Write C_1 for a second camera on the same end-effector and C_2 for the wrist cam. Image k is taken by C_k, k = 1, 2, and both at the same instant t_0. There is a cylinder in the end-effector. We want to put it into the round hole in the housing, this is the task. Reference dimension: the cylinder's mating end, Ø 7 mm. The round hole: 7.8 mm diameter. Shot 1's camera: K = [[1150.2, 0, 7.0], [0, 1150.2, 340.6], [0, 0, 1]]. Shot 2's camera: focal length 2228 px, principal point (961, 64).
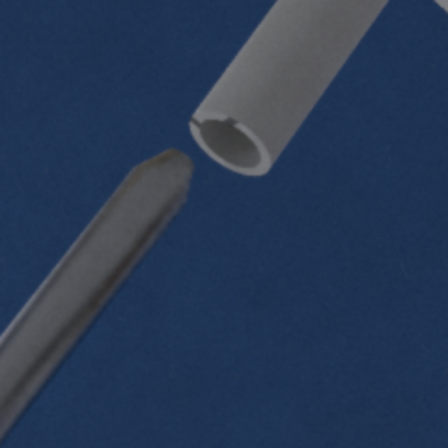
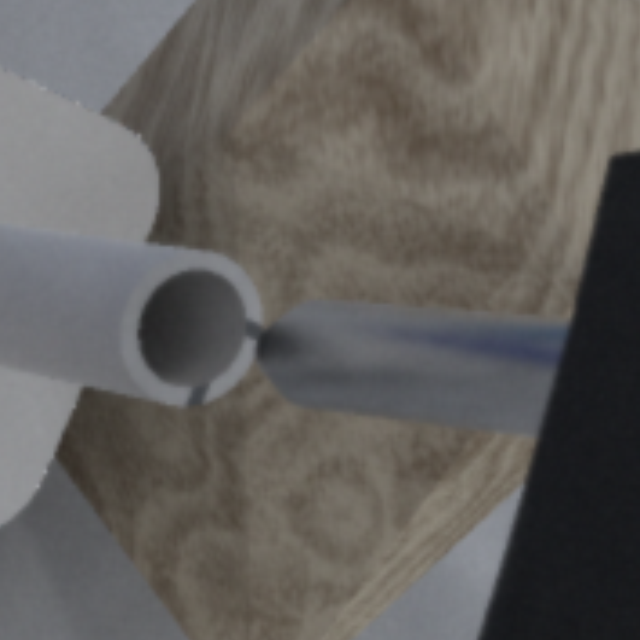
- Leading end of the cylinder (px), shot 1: (180, 159)
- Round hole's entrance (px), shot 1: (229, 144)
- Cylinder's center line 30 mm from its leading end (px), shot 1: (12, 376)
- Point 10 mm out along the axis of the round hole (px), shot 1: (179, 213)
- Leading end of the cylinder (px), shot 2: (278, 350)
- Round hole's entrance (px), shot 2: (193, 328)
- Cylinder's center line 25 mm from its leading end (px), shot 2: (531, 375)
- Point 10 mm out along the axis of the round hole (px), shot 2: (278, 343)
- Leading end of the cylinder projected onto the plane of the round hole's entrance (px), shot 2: (235, 342)
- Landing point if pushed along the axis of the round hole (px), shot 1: (206, 124)
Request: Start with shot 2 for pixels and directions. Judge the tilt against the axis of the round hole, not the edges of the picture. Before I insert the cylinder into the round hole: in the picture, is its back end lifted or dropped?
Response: Lifted
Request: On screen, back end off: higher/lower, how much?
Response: Higher, 2.6°
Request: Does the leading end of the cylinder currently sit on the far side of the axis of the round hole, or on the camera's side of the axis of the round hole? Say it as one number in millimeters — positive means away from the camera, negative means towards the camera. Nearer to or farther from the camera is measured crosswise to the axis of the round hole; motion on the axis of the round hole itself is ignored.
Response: 3
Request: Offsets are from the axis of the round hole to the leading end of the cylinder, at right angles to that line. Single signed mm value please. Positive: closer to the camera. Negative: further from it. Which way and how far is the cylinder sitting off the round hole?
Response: -3
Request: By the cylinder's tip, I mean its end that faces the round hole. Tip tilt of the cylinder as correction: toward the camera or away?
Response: As correction, the tip should be tilted 1.5° away from the camera.
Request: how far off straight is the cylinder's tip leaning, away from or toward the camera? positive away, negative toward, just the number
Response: -1.5°
